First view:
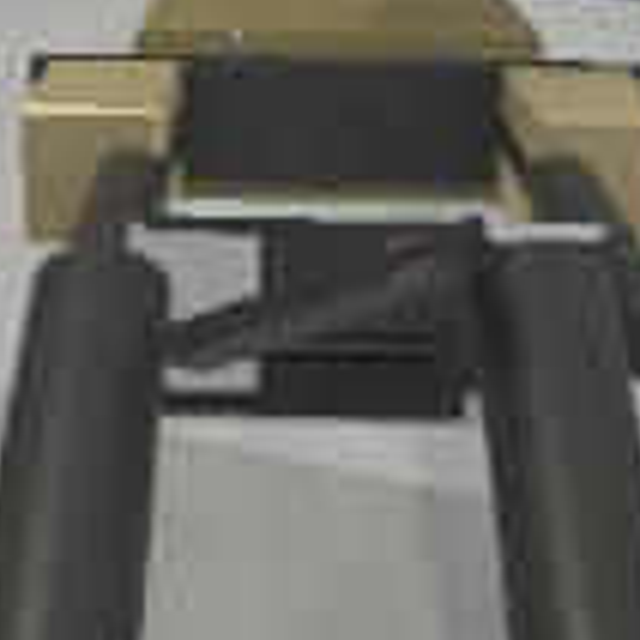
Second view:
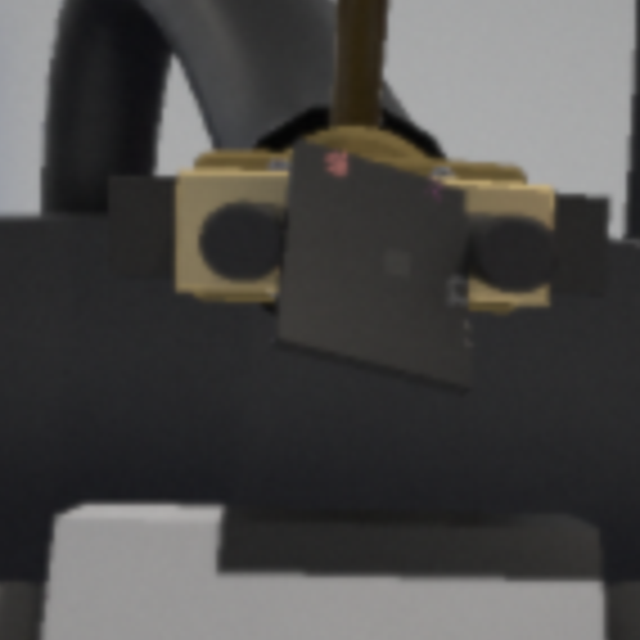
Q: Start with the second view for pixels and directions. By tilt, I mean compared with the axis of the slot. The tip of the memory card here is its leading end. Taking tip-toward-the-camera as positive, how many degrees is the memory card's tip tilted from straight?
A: 5 degrees
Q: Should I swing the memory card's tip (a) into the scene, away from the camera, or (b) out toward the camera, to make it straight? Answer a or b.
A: a
